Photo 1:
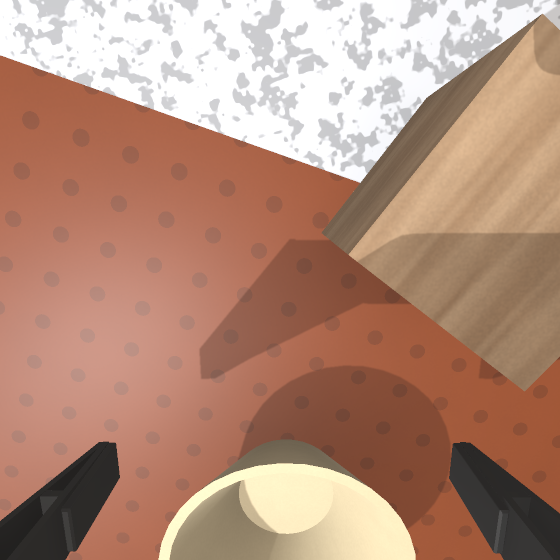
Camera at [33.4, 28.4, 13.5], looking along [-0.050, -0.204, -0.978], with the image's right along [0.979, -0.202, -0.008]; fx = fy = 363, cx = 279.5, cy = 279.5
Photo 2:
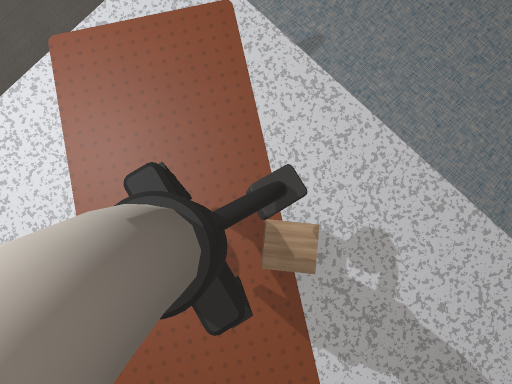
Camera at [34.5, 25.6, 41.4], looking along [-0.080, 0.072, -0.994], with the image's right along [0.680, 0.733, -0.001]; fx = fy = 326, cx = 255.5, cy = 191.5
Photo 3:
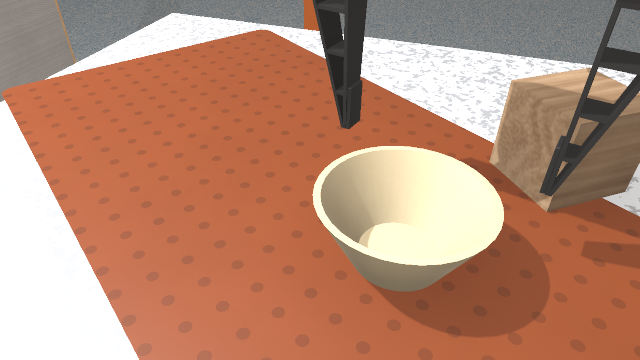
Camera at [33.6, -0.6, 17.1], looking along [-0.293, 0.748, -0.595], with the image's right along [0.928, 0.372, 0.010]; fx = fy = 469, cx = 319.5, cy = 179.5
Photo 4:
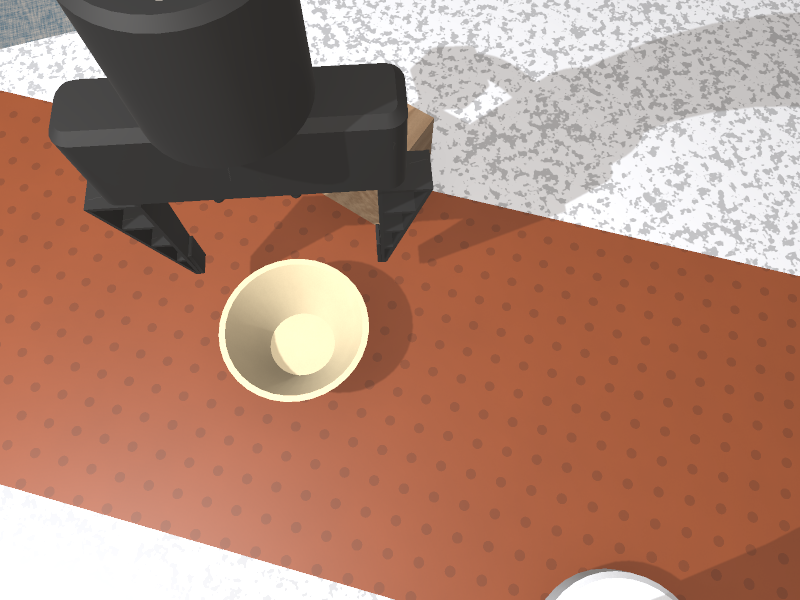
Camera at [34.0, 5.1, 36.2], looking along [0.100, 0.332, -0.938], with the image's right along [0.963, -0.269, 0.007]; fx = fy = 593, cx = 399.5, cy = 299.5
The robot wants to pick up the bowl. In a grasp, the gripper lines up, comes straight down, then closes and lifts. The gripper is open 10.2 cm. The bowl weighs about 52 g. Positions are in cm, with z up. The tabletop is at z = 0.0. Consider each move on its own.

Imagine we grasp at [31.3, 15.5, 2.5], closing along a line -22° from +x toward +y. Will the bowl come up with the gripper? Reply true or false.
true

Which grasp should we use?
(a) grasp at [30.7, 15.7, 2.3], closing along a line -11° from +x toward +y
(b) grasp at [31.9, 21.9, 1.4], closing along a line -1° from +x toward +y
(a)

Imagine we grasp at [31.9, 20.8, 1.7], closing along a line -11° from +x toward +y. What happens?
It slips out as the fingers close.

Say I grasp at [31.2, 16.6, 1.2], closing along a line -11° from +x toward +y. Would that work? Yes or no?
Yes

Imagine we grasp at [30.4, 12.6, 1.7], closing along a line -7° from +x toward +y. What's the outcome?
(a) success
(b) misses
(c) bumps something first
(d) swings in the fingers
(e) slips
e

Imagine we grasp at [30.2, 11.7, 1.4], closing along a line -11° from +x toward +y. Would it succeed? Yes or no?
No
